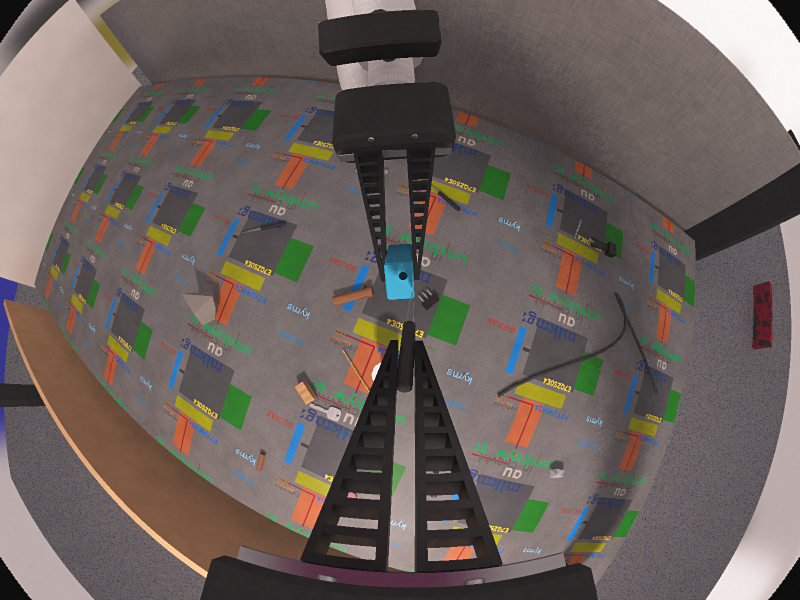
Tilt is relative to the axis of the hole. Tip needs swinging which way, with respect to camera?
Away from the camera.
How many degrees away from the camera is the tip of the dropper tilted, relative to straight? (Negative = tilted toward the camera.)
-2°
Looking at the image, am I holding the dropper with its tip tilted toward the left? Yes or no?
No
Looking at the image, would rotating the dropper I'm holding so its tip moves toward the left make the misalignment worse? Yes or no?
No
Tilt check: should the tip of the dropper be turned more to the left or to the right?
left
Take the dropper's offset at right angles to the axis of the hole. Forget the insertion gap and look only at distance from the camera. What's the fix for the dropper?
Move it toward the camera.
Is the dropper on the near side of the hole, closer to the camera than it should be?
No
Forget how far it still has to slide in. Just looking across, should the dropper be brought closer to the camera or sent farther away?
closer
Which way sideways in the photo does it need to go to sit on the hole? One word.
left
